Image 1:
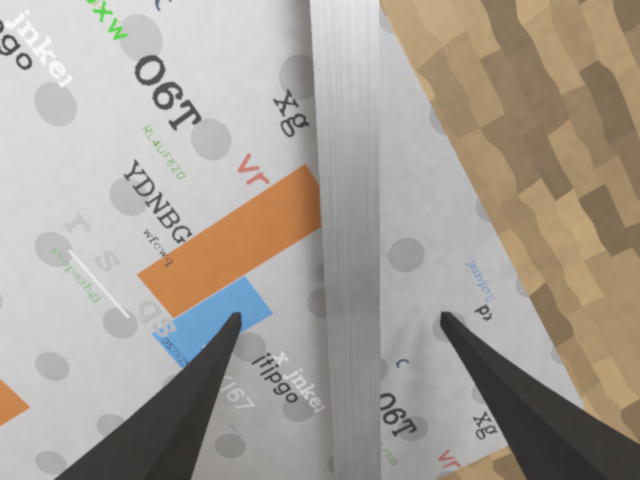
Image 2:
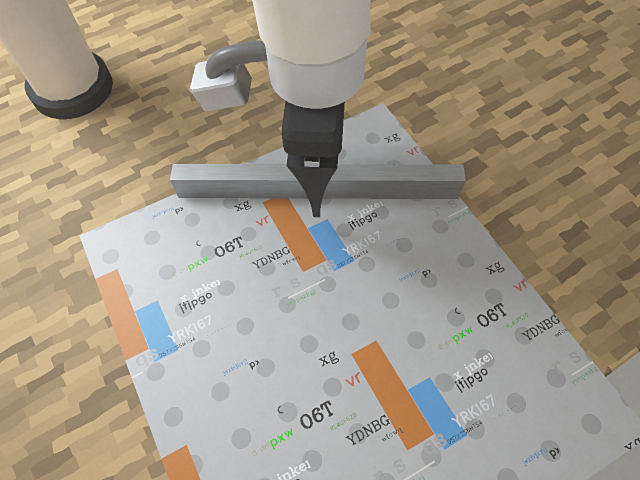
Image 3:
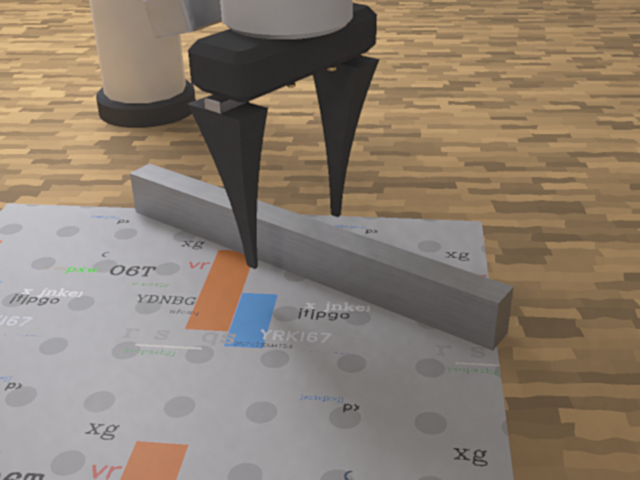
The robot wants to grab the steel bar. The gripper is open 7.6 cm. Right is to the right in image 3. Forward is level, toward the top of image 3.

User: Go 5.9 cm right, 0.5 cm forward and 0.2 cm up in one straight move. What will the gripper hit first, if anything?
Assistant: The steel bar
